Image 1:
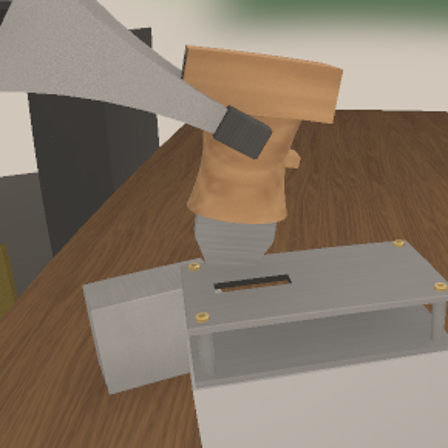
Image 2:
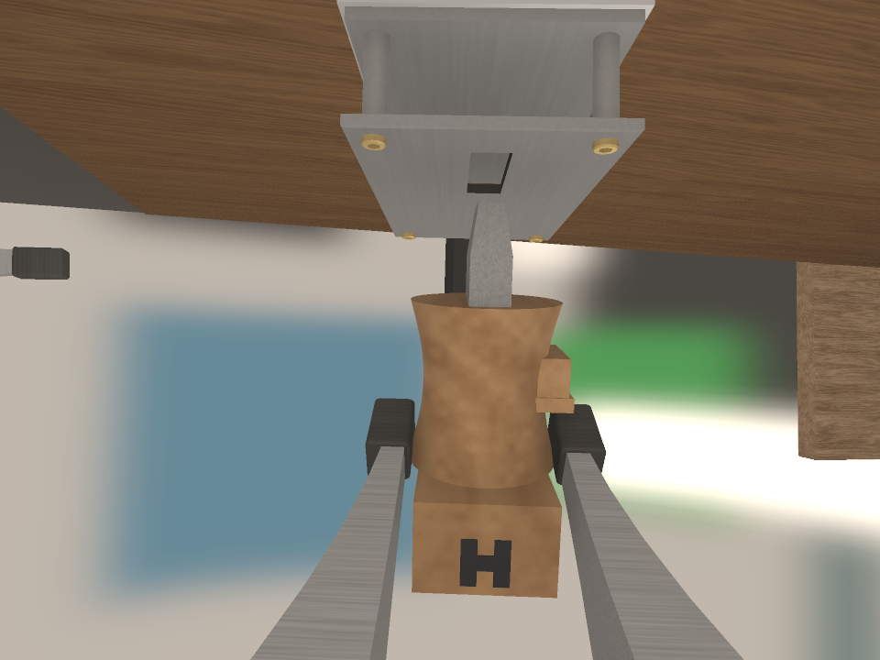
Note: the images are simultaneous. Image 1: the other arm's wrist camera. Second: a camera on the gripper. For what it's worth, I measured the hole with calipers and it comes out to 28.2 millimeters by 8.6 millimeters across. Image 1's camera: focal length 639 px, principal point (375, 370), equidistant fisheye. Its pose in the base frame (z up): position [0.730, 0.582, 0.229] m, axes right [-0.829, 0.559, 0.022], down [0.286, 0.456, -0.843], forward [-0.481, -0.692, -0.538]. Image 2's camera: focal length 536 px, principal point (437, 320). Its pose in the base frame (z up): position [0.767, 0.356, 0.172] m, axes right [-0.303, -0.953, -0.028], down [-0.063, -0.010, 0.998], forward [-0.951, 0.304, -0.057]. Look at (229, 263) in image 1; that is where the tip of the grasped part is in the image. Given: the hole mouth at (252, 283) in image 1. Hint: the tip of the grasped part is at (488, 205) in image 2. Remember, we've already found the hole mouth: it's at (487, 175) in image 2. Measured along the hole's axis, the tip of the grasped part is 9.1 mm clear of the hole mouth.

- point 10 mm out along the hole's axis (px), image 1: (250, 258)
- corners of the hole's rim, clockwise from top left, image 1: (213, 283), (287, 274), (292, 283), (215, 293)
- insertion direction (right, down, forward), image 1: [-0.02, 0.84, 0.54]
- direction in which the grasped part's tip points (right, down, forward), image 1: [-0.20, 0.86, 0.47]
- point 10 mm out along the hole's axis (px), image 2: (486, 218)
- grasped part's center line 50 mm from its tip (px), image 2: (481, 428)
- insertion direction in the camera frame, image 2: [0.03, -1.00, 0.06]
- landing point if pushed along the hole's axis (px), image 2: (489, 163)
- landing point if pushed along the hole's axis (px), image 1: (231, 285)
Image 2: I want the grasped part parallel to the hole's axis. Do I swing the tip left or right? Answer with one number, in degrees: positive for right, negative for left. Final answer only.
-1
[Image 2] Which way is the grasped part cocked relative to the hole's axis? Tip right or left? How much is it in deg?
right, 1 deg
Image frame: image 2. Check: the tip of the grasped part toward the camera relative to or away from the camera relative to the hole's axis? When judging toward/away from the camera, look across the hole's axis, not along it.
toward
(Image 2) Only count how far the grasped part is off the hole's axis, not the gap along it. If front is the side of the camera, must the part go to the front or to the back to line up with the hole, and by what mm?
To the back, 8 mm.
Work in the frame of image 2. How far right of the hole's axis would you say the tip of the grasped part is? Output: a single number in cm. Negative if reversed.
0.1
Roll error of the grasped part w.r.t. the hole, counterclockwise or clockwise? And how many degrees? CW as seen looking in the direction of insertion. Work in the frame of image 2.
0 deg
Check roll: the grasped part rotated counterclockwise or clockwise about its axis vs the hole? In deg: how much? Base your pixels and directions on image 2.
0 deg
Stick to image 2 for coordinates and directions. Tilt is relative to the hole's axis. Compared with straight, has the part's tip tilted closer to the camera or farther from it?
Closer to the camera.
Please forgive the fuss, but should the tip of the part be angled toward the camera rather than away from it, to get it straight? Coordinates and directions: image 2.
No
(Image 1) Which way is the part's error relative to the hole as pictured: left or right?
Left
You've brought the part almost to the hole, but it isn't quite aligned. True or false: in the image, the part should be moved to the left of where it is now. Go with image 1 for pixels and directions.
False
